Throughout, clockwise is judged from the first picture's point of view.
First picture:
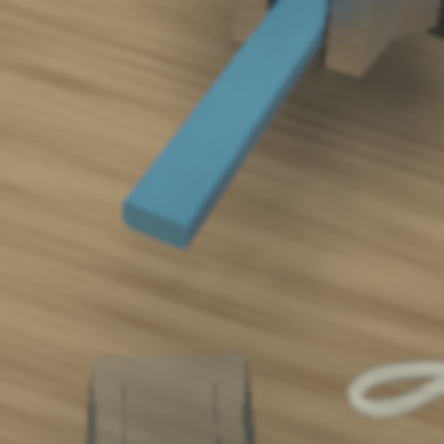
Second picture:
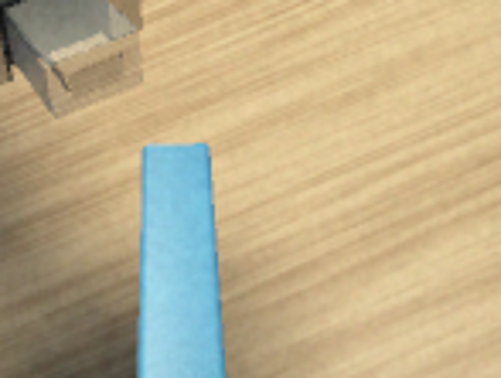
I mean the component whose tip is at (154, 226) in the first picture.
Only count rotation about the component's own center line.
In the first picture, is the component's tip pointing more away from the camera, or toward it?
Toward
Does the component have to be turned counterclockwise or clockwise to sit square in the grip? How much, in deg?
0.0°
